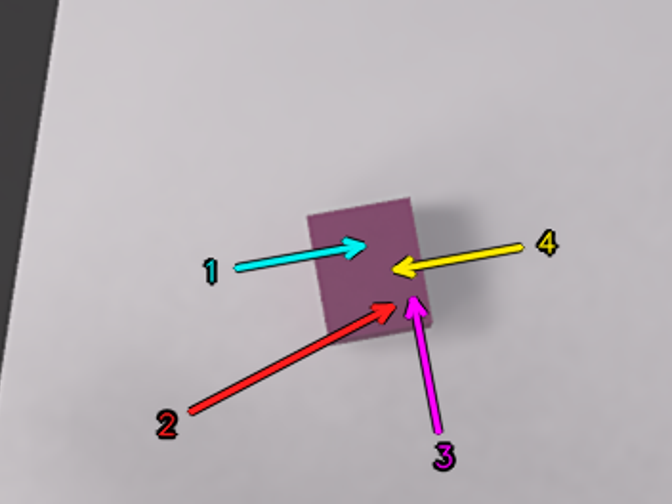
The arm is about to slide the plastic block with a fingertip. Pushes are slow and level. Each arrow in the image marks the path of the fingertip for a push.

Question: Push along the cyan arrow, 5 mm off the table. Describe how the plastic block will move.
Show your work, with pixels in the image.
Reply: The push goes from [237, 268] to [361, 245].
In the image, it goes mostly right.
The center of mass is at [369, 272].
The push's line passes above the center of mass.
Pushing right, above the center of mass, turns it clockwise.
Answer: It slides, and turns clockwise by about 25° (seen from above).
